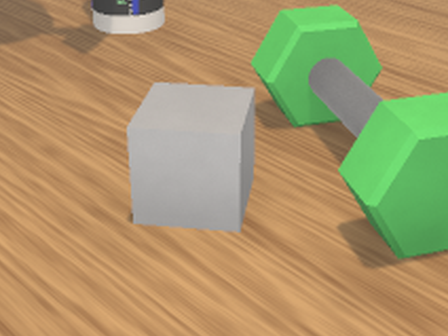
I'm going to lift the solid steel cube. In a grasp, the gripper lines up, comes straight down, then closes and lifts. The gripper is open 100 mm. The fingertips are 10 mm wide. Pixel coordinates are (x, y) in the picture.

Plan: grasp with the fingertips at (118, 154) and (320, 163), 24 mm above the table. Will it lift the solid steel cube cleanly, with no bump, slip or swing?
Yes
